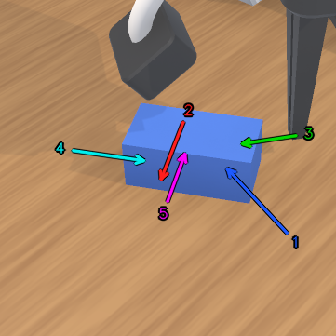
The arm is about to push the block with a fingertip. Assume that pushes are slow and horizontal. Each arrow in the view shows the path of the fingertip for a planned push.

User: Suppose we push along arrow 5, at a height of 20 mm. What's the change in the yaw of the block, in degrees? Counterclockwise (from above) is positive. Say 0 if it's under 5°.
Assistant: -8
